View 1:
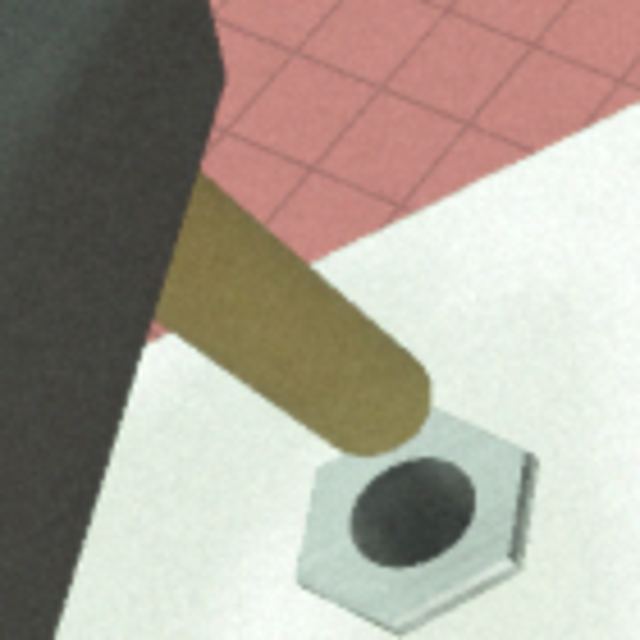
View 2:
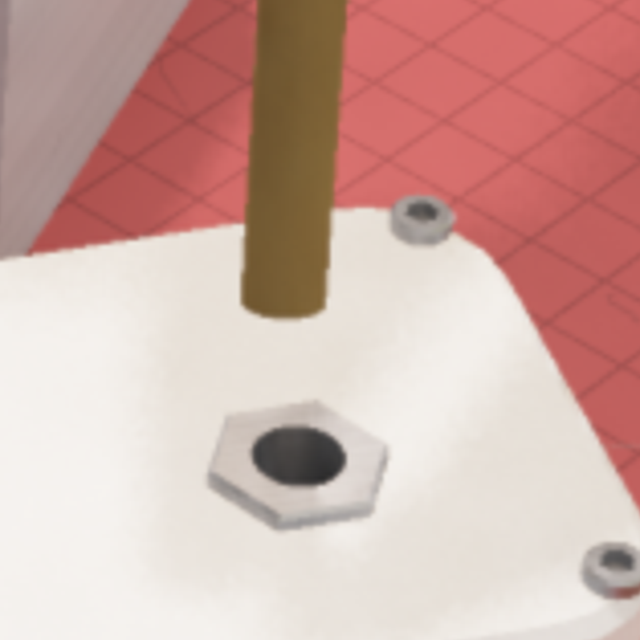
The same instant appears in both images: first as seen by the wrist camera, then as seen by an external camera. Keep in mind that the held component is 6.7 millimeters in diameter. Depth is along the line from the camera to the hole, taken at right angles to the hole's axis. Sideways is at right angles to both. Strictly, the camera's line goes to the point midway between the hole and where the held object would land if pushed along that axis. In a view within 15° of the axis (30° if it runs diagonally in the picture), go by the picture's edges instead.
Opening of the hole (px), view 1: x=413, y=512
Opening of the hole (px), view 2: x=298, y=456
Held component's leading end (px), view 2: x=283, y=303
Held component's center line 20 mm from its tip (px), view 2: x=299, y=55
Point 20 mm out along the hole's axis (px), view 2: x=324, y=256
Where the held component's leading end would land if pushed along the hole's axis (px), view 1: x=457, y=513
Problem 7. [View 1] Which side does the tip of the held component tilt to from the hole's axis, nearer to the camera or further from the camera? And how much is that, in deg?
Further, 14.9°
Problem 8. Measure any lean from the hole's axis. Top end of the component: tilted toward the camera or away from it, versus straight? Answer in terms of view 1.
Toward
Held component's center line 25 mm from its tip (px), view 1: x=220, y=280
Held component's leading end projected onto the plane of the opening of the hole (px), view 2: x=265, y=447
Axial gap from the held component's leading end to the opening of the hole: 14.6 mm
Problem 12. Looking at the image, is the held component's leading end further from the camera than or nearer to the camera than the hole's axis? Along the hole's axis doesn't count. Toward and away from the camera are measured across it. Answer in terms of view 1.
Nearer
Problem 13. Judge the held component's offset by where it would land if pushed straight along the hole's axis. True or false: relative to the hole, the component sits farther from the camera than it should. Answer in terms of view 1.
False
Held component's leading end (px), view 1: x=372, y=400
